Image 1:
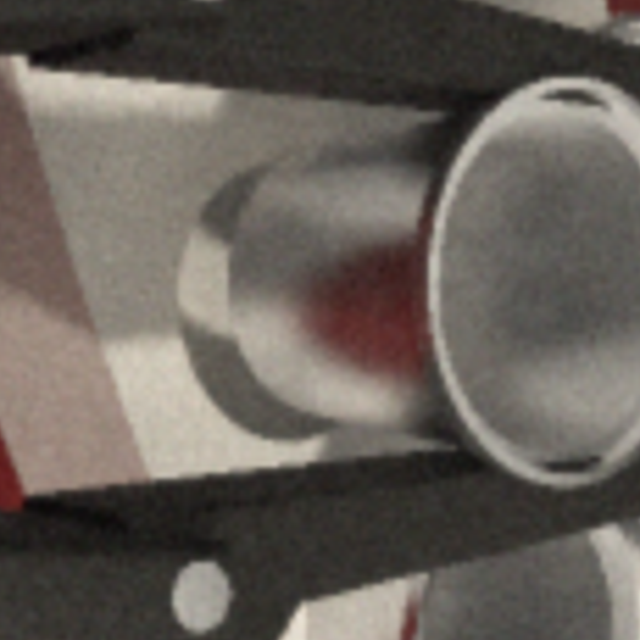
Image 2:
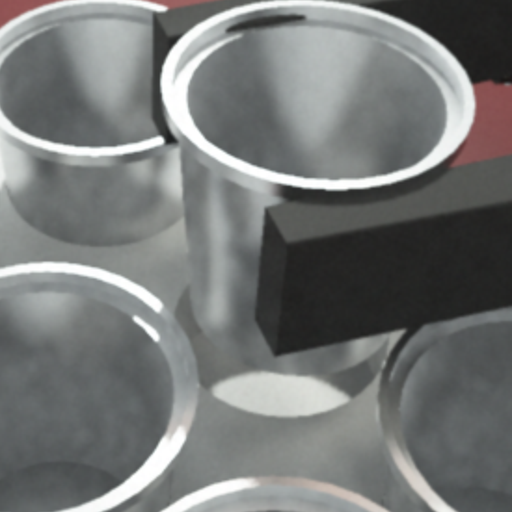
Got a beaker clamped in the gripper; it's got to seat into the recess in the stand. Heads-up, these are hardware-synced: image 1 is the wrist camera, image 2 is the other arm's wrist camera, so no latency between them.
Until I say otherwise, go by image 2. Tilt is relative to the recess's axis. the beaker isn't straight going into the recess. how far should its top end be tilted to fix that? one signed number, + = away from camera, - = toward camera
-3°
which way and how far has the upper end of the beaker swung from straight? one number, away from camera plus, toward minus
+3°
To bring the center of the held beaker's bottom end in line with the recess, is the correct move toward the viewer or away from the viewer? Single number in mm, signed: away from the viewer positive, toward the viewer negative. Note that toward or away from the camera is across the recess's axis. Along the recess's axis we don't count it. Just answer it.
1.3
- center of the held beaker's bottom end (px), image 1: (335, 280)
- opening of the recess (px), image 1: (290, 300)
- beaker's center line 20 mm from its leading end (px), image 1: (475, 281)
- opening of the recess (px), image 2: (280, 326)
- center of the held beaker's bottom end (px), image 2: (293, 296)
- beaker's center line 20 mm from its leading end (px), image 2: (307, 173)
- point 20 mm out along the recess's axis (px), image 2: (291, 217)
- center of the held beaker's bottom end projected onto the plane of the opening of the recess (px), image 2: (289, 335)
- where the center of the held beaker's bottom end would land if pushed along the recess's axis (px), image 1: (287, 283)
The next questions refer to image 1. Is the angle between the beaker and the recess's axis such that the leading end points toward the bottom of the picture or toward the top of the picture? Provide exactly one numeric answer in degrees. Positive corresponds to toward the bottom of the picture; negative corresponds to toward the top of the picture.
-2
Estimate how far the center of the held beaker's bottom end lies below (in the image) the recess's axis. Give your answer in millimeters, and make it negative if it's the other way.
-1.7
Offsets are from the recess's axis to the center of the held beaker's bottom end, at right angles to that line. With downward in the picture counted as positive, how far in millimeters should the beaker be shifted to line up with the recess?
+1.7 mm
